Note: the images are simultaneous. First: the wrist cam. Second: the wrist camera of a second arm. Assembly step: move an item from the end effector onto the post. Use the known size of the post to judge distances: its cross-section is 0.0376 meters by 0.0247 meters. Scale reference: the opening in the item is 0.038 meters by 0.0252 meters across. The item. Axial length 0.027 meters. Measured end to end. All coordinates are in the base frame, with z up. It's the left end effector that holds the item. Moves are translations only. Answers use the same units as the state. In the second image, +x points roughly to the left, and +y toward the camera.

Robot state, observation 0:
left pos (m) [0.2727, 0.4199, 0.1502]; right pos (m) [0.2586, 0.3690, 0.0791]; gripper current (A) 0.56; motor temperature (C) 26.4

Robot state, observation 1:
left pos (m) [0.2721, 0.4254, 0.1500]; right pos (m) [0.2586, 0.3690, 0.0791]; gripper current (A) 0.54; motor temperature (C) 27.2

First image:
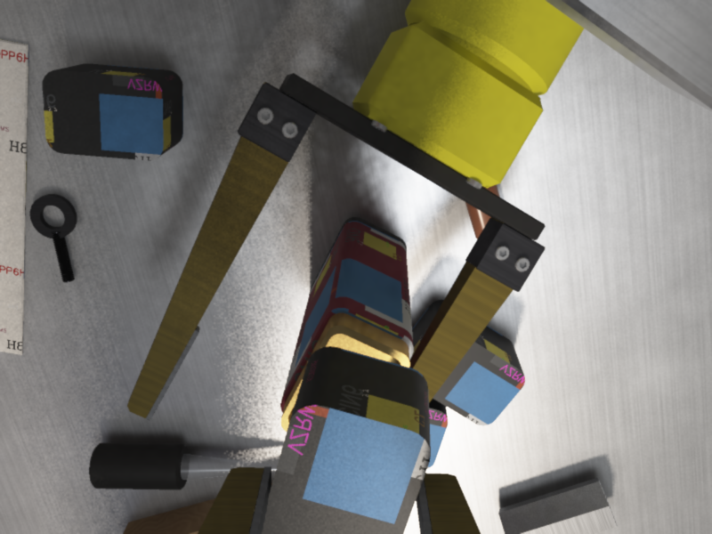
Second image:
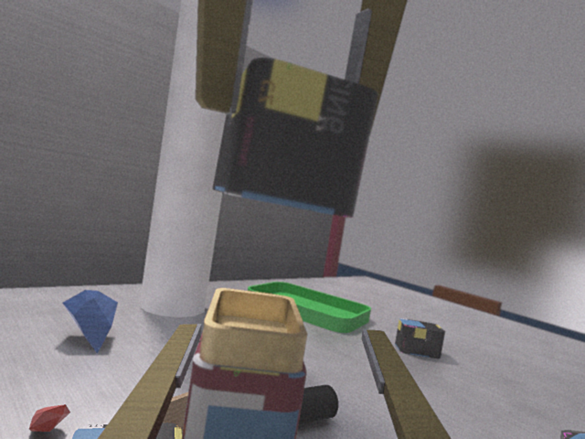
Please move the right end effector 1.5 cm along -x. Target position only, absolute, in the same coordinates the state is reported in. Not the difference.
[0.2436, 0.3690, 0.0791]
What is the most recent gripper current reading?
0.54 A
